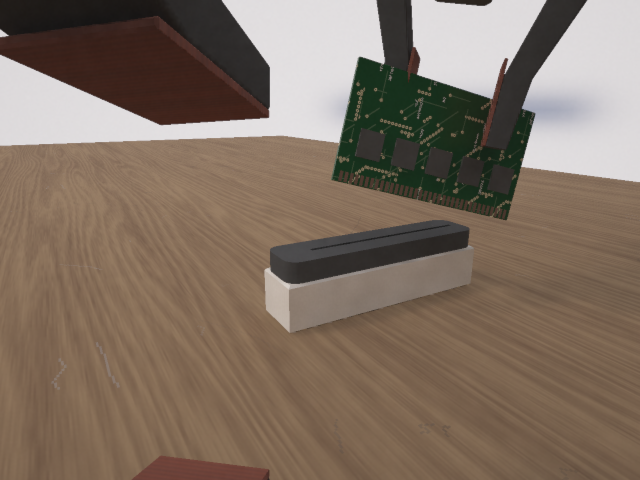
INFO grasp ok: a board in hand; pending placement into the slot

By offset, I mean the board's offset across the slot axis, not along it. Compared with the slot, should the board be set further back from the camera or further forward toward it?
Further back
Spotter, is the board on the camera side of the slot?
Yes
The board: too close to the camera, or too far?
Too close
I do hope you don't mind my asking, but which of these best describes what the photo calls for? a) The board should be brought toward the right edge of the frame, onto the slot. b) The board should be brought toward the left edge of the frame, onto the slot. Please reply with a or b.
b
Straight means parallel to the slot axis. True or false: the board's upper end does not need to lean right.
true
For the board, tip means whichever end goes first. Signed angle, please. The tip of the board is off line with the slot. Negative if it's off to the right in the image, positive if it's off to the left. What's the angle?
10°
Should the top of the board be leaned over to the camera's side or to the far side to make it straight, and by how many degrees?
To the camera's side, 13 degrees.
